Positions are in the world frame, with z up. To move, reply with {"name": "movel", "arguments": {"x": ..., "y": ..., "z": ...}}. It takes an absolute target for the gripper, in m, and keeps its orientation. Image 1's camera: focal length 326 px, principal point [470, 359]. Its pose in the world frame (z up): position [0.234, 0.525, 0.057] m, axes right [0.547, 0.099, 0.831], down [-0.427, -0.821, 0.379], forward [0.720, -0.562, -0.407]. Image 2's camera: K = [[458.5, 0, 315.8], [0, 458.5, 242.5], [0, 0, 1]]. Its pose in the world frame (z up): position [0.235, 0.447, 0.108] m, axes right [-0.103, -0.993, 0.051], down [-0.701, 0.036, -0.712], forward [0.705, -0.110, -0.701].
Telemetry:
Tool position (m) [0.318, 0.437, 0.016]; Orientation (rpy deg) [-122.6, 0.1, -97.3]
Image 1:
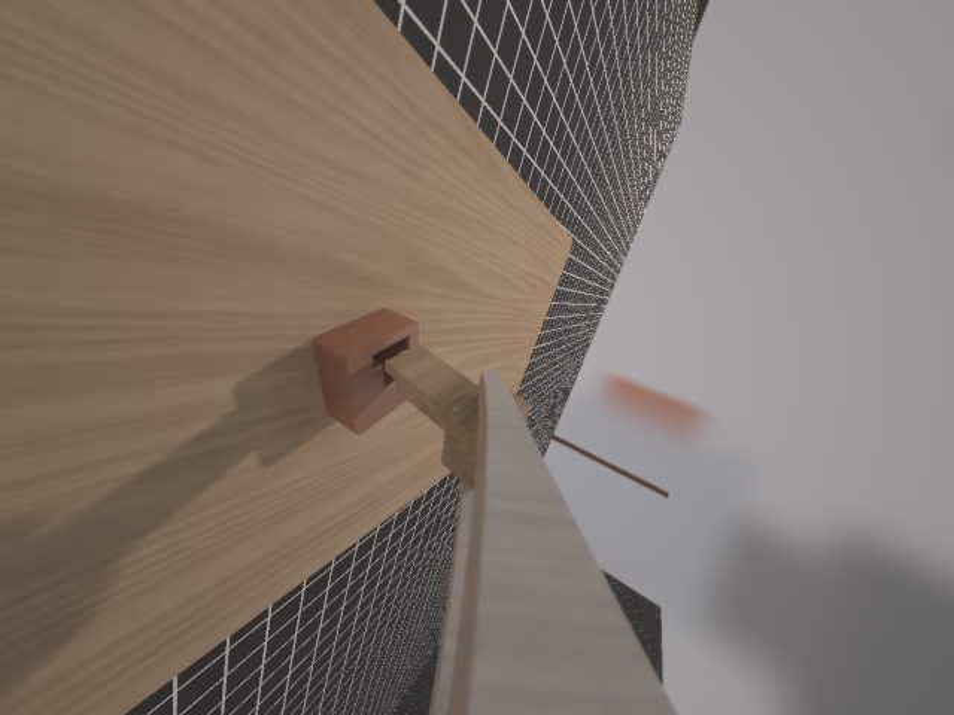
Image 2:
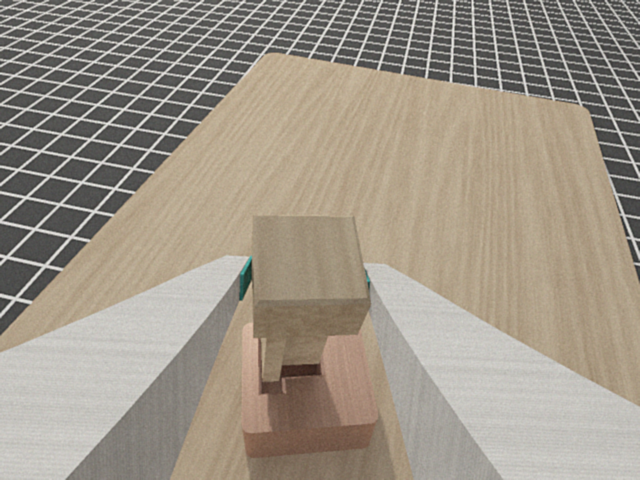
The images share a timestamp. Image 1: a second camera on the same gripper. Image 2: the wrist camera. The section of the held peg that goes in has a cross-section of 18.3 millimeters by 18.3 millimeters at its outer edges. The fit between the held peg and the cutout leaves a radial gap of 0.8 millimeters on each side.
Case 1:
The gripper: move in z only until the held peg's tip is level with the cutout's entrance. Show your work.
Now at [0.318, 0.437, 0.016]
Move by [0.000, 0.000, -0.005]
x: 0.318 + 0.000 = 0.318
y: 0.437 + 0.000 = 0.437
z: 0.016 - 0.005 = 0.011
=> {"name": "movel", "arguments": {"x": 0.318, "y": 0.437, "z": 0.011}}
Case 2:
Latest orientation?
[-122.6, 0.1, -97.3]
